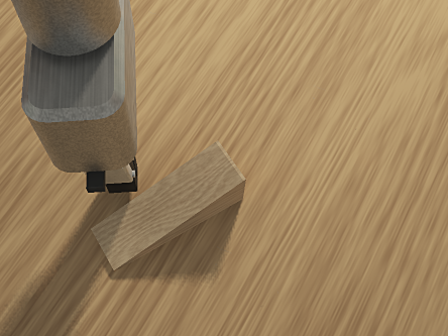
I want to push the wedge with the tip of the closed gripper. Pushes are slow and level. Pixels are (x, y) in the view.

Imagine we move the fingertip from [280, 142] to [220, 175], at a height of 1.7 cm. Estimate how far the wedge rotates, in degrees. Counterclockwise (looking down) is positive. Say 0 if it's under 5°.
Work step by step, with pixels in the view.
In the view, it goes mostly left.
The center of mass is at [185, 198]. Projected to the push's height, it's at [184, 194].
The push's line passes through the center of mass.
Pushing left, through the center of mass, slides it with almost no turn.
Answer: 0
